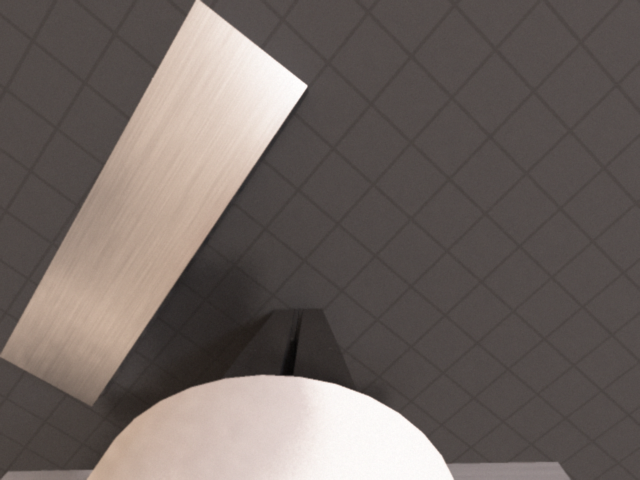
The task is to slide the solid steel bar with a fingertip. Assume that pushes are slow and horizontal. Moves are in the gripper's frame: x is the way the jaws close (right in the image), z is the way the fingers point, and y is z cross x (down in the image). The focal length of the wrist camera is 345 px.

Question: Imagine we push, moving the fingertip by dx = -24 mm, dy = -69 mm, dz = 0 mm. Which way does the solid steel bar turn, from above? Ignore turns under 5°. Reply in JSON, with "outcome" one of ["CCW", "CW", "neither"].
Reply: {"outcome": "CCW"}

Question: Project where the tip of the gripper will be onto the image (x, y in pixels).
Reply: (213, 135)

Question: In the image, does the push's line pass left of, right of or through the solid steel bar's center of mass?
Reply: Right of it

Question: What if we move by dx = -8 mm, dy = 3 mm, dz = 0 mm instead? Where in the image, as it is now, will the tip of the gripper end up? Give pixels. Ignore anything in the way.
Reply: (279, 334)
